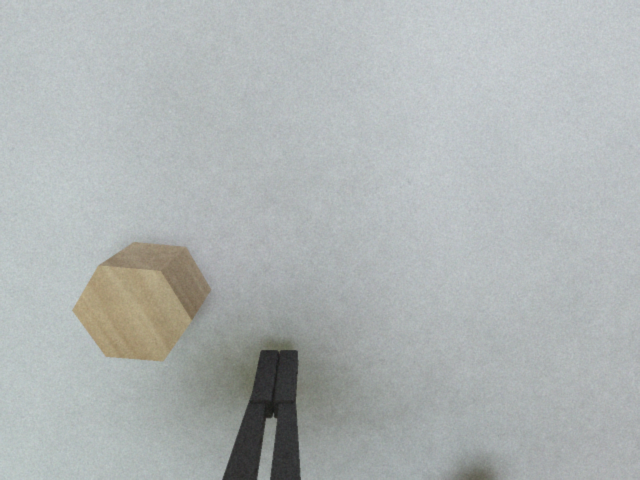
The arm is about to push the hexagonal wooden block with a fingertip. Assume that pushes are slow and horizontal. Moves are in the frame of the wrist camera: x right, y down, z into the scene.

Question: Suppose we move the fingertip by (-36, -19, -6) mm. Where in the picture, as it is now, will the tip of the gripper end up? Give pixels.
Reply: (181, 312)

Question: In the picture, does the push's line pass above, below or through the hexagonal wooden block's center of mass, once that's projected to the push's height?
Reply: Through it

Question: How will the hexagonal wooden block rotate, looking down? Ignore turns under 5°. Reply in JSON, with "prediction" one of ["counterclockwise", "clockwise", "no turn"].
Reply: {"prediction": "no turn"}
